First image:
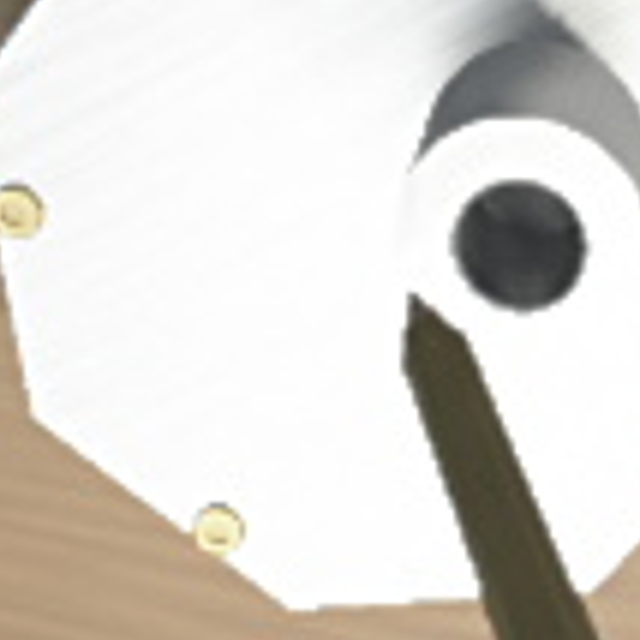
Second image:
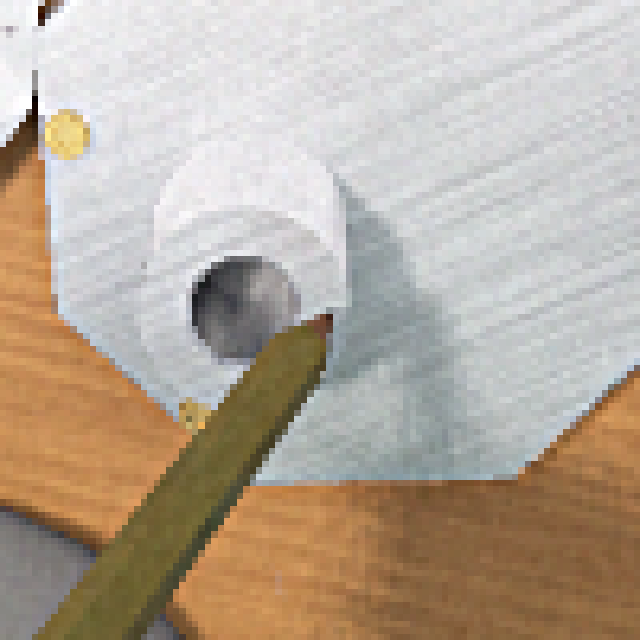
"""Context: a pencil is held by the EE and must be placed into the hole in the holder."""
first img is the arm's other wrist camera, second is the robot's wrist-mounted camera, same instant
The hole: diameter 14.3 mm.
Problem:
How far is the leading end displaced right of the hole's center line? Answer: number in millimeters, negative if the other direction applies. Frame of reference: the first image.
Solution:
-10
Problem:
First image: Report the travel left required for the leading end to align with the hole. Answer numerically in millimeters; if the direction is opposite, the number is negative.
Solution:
-10
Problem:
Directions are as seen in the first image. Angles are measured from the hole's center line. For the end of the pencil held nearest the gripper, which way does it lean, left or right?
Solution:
right
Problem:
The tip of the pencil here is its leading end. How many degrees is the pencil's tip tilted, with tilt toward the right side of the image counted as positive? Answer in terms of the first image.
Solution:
-12°
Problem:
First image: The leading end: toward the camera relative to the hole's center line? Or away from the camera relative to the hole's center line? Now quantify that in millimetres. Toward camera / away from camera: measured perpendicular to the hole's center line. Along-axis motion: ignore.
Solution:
6 mm away
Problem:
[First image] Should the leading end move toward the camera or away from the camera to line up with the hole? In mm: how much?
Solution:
6 mm toward
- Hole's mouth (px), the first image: [520, 247]
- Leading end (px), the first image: [411, 291]
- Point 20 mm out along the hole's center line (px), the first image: [508, 302]
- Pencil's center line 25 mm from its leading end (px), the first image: [440, 367]
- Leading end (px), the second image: [331, 311]
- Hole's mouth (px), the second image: [243, 312]
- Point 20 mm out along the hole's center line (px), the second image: [238, 361]
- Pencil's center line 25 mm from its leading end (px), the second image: [288, 369]
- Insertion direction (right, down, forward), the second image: [0.07, -0.49, 0.87]
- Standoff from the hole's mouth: 7 mm
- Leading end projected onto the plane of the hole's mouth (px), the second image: [331, 295]
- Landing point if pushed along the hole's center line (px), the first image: [417, 271]
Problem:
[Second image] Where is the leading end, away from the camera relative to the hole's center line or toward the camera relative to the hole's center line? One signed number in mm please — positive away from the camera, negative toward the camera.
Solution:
-3
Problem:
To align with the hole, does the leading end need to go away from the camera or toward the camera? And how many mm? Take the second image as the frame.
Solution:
3 mm away
